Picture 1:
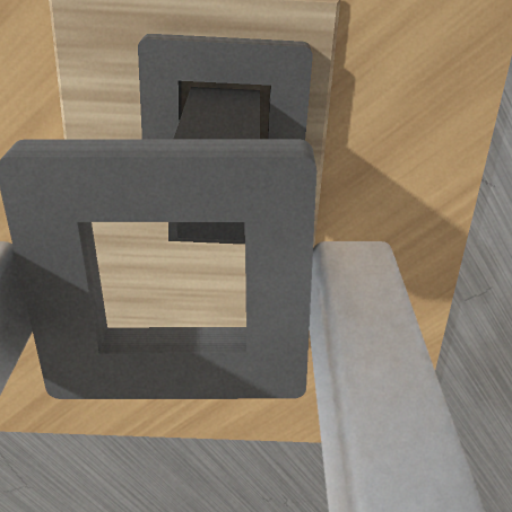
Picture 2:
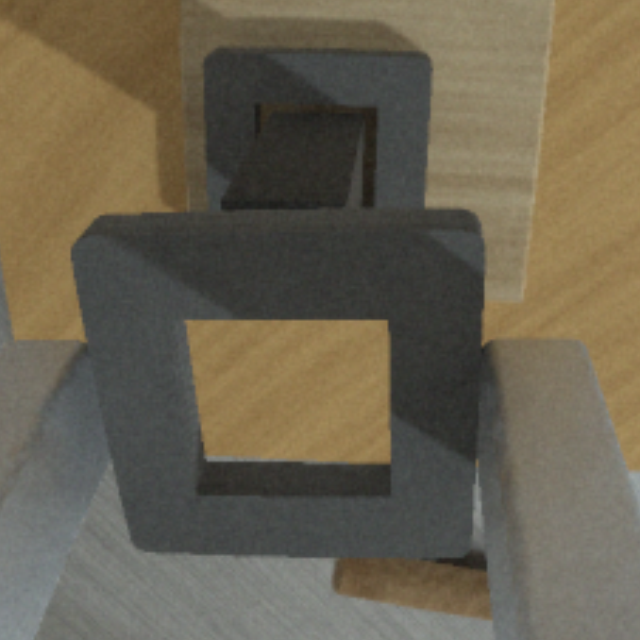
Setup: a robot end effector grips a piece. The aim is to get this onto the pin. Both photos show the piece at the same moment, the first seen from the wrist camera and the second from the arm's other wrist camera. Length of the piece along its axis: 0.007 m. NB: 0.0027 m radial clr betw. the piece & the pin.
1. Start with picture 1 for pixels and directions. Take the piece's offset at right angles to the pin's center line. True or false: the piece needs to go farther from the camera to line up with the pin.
True
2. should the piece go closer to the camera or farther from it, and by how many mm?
farther from the camera, 1.8 mm
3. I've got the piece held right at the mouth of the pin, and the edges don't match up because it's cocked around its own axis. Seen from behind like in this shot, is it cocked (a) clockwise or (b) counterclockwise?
b
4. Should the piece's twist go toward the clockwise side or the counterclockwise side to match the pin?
clockwise
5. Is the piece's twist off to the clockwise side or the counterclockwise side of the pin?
counterclockwise
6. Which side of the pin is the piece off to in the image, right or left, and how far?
Left, 4.7 mm
